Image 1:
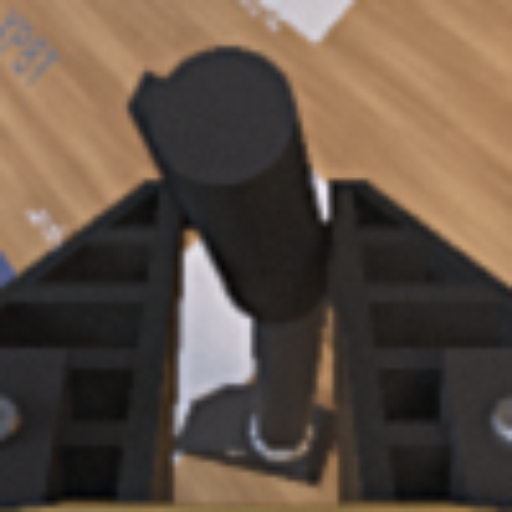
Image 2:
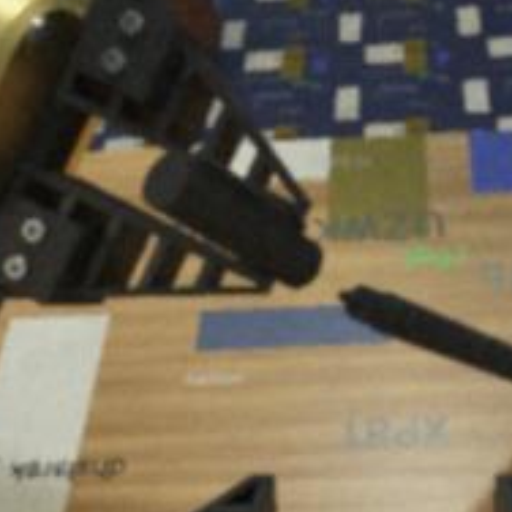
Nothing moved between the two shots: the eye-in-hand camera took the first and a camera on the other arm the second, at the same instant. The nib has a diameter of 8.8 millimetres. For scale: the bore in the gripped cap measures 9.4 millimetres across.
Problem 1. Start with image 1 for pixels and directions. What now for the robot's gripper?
Swing the gripped cap's back end 6.6° to the right, pivoting on its leading end. Move the gripped cap 1.8 mm to the right and 7.3 mm further from the camera. Then push it straight on.
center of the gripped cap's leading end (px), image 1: x=276, y=268
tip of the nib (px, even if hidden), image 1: x=296, y=223
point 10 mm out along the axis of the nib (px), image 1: x=298, y=192
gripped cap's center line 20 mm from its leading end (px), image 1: x=254, y=202
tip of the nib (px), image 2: x=342, y=295
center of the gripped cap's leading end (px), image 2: x=302, y=265
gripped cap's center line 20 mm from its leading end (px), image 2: x=241, y=226
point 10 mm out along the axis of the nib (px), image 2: x=312, y=283
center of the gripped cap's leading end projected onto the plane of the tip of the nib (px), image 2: x=325, y=274
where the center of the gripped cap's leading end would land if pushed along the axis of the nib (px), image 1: x=276, y=289
